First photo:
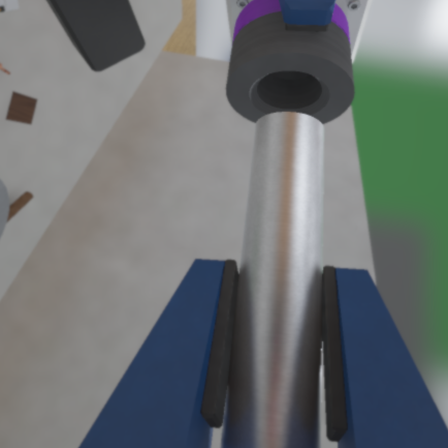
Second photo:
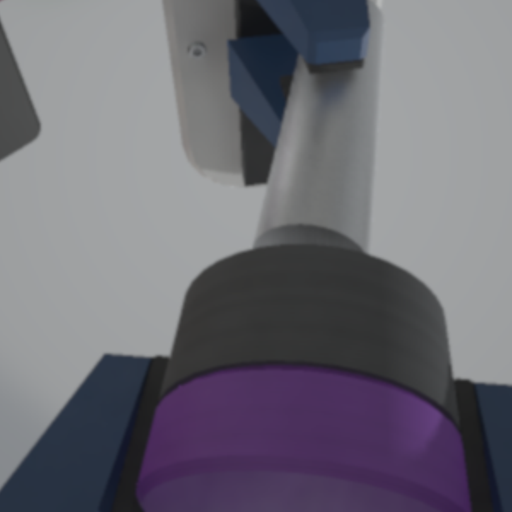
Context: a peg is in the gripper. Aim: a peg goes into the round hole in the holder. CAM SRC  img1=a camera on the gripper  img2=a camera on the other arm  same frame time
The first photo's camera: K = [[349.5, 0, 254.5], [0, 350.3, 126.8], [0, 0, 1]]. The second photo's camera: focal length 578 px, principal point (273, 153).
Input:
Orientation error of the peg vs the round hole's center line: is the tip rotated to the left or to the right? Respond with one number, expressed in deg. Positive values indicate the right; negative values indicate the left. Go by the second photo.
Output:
-4.0

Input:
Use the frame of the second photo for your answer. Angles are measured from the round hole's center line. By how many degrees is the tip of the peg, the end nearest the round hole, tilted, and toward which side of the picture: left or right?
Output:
4.0° to the left

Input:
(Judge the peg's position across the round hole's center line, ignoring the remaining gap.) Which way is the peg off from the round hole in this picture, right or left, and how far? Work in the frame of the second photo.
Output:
Left, 0.8 mm

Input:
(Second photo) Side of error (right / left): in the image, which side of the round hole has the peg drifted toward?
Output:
Left

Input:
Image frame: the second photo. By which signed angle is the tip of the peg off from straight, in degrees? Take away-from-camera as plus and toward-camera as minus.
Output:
+1.8°

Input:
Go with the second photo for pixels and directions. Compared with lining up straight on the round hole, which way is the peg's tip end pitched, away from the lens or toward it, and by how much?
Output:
Away from the lens, 1.8°
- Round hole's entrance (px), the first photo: (288, 96)
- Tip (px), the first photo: (289, 128)
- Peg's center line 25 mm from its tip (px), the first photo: (283, 227)
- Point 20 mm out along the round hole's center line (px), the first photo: (287, 162)
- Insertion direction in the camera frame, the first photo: [0.07, -0.86, 0.51]
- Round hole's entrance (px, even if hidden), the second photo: (311, 325)
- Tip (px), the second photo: (309, 261)
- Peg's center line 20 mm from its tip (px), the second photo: (324, 166)
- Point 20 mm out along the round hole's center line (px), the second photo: (318, 214)
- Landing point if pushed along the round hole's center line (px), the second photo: (305, 326)
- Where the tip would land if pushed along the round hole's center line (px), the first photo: (290, 95)

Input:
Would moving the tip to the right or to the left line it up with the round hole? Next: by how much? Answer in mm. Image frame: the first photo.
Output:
0.3 mm left

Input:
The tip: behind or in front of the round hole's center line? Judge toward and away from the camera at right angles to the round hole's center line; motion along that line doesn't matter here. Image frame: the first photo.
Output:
In front

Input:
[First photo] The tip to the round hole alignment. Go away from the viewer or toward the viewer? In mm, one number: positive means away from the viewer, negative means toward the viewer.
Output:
0.8
